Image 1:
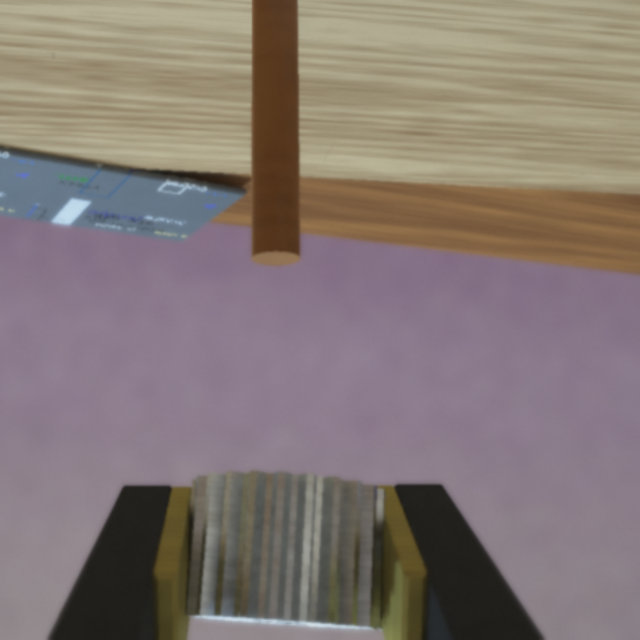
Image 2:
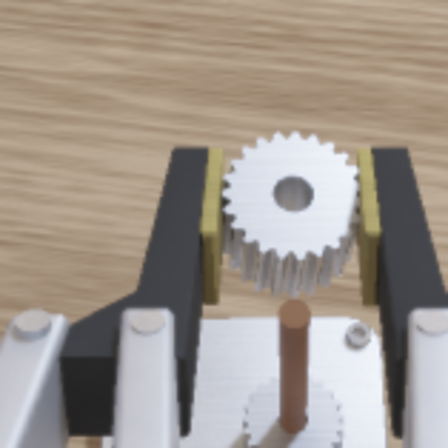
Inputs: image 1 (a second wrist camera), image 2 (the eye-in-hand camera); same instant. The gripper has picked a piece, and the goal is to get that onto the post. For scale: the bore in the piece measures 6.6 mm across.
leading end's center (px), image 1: [288, 487]
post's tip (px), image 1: [275, 258]
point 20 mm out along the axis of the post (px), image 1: [276, 420]
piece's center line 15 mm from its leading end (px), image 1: [280, 620]
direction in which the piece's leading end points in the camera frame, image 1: [0.07, -0.95, 0.31]
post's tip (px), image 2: [294, 313]
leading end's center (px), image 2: [286, 235]
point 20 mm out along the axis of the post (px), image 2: [295, 261]
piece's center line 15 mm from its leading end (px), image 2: [293, 194]
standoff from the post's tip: 27.7 mm
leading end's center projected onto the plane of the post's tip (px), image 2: [286, 310]
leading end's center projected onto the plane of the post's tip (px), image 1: [287, 260]
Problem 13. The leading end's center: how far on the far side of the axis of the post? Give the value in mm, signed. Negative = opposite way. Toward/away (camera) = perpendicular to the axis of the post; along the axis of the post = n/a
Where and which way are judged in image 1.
0.8
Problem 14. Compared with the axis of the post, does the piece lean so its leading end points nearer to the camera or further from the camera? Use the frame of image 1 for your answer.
further
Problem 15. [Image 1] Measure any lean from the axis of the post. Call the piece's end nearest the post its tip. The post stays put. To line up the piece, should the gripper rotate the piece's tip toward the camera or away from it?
Rotate the tip 4° toward the camera.
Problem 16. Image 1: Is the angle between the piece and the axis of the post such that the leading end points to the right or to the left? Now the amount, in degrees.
right, 4°
